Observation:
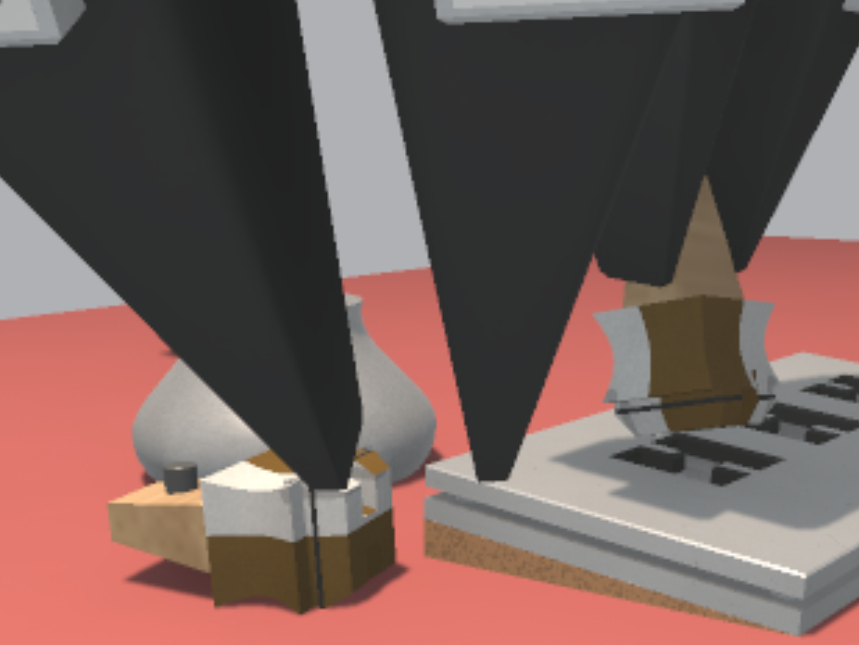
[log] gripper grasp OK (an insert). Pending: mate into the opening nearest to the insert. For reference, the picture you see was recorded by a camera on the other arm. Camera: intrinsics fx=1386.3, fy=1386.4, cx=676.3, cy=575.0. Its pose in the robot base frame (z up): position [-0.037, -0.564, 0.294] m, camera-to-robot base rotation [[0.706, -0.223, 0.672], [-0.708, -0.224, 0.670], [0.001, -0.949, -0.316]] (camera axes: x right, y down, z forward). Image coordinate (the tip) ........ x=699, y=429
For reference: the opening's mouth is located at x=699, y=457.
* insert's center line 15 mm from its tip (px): x=690, y=341
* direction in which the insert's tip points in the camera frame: [0.11, 0.99, 0.08]
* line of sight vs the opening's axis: 74°
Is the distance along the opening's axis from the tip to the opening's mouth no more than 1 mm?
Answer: no
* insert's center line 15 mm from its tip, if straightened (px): x=707, y=343
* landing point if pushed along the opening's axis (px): x=694, y=477
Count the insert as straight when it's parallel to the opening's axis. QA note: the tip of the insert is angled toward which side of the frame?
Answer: Right
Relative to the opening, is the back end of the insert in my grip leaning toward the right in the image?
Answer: No
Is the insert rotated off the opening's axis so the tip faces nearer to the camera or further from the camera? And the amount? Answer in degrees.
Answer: 16° nearer
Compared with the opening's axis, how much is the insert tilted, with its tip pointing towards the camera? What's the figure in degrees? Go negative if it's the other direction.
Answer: 16
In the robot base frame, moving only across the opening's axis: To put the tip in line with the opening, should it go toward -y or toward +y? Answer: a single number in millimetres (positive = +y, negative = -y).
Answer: 8.2
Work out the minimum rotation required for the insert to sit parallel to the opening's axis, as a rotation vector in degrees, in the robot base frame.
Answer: [19, -4, -1]
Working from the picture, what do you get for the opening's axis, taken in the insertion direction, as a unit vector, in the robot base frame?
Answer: [-0.02, 0.09, -1.00]
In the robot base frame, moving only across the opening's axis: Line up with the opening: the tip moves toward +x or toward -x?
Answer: +x
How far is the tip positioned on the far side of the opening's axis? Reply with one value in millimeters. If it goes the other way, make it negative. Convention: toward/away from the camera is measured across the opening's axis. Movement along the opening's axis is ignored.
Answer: -12.6
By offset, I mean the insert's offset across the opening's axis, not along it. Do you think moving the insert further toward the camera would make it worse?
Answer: Yes
